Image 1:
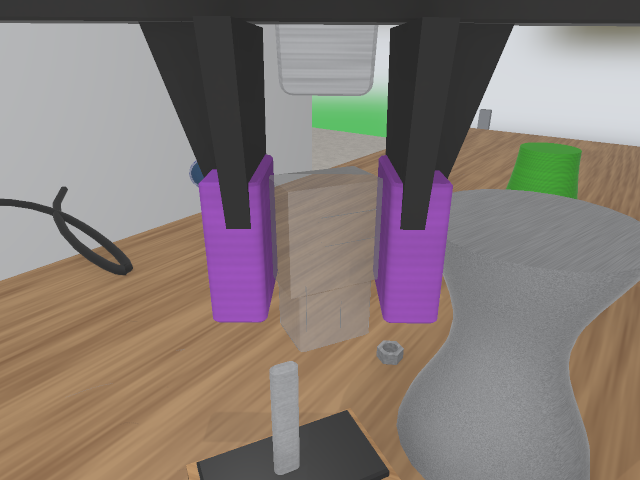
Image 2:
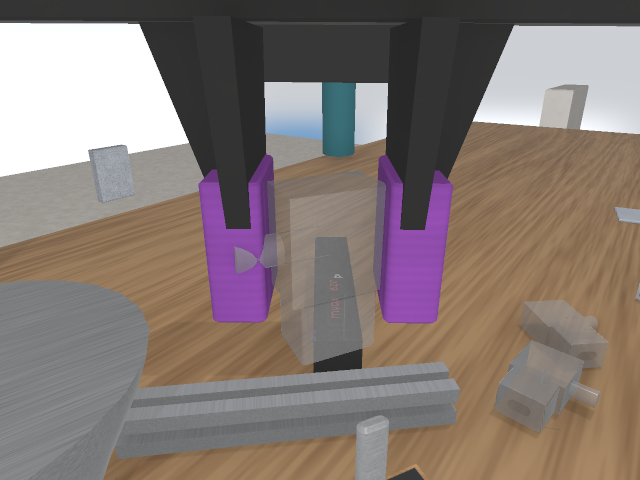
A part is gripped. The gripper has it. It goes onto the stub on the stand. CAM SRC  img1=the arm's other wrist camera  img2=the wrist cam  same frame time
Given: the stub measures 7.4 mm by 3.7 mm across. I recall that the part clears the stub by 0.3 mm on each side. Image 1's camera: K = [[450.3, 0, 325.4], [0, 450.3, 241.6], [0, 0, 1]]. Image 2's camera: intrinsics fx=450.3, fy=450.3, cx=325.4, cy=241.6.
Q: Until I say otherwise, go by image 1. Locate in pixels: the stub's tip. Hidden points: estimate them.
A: (283, 365)

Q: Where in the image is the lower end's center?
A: (323, 328)

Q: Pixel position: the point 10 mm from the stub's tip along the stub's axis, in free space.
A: (282, 331)

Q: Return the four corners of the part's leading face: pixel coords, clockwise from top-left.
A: (279, 322), (343, 306), (370, 334), (300, 354)

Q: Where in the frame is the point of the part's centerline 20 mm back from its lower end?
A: (323, 245)

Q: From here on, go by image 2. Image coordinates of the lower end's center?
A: (326, 339)

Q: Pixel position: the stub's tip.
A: (373, 421)

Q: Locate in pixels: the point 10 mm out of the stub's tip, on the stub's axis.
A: (374, 383)

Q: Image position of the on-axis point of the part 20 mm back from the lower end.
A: (327, 254)

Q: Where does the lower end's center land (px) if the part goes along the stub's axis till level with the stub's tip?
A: (326, 398)

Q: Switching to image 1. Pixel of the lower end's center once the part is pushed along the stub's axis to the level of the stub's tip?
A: (323, 384)

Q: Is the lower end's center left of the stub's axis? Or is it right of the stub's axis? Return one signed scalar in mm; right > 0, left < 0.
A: 9.5

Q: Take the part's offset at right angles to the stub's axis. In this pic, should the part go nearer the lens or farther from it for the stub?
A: Farther

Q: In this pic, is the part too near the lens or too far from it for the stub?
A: Too near

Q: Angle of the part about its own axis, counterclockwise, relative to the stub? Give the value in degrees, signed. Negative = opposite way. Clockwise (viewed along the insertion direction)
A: 0

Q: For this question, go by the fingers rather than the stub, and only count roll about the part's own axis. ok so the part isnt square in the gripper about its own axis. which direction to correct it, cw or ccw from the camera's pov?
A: cw

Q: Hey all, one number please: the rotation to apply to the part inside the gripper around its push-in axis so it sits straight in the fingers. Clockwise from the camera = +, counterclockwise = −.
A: 26°

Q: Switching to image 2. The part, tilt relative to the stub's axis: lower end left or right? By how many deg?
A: 0°
